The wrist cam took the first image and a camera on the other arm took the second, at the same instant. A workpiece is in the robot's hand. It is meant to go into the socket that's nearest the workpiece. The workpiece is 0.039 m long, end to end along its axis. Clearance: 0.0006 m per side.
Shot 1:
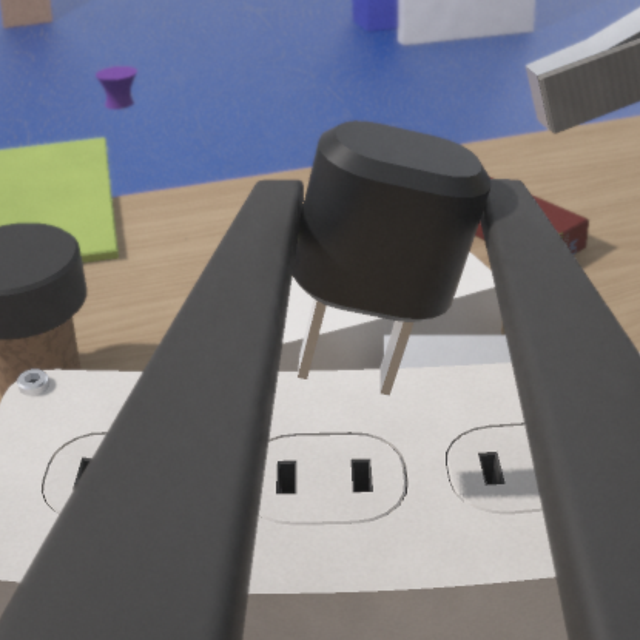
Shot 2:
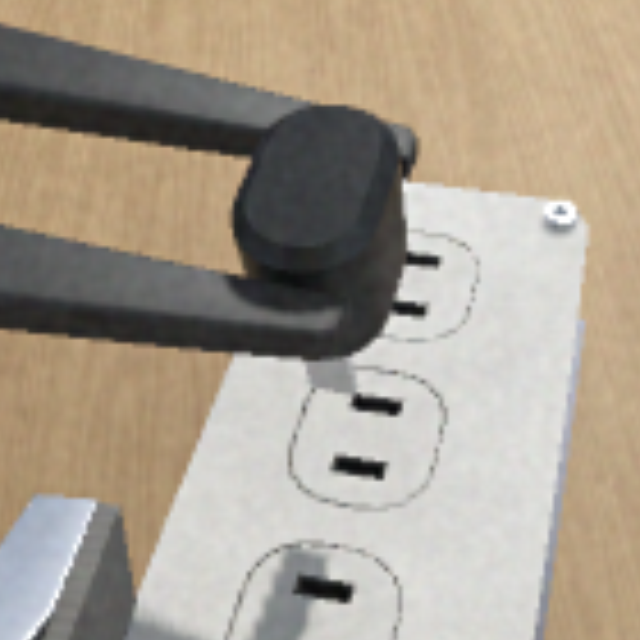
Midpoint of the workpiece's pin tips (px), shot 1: [343, 375]

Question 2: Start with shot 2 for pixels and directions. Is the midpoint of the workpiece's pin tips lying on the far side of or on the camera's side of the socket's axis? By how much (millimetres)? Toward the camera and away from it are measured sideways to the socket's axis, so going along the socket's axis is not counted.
Camera's side, 3.2 mm

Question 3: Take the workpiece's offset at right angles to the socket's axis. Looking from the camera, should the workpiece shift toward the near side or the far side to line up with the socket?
Far side
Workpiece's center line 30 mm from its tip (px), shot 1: [392, 206]
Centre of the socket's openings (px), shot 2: [367, 435]
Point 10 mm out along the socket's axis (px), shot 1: [322, 433]
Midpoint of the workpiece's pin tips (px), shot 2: [347, 348]
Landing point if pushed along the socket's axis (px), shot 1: [346, 481]
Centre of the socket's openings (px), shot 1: [324, 476]
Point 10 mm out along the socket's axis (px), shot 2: [365, 393]
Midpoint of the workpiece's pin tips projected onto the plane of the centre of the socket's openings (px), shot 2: [353, 452]

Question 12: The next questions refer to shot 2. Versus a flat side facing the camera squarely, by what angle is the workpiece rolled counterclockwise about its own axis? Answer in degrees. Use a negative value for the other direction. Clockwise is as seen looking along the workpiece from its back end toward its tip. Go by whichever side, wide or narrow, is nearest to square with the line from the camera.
-25

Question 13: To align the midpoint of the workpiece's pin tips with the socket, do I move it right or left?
Right

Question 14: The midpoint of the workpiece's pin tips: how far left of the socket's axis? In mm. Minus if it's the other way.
2.4

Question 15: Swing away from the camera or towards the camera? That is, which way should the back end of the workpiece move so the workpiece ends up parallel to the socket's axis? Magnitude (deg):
Away, 13°
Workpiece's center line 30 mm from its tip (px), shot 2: [322, 220]
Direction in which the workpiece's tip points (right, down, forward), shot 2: [0.02, 0.62, 0.79]

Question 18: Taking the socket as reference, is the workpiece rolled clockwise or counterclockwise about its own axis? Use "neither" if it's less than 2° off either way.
Clockwise

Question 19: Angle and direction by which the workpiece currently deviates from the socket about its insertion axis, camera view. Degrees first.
3° clockwise
